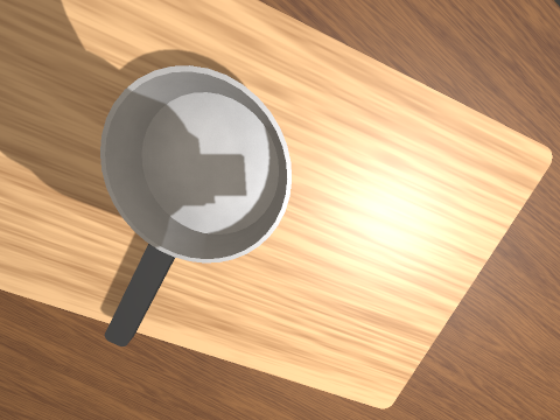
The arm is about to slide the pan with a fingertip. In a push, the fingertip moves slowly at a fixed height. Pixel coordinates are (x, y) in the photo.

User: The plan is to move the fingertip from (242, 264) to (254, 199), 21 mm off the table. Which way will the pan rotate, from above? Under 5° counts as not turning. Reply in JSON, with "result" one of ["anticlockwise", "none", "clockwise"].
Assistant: {"result": "anticlockwise"}
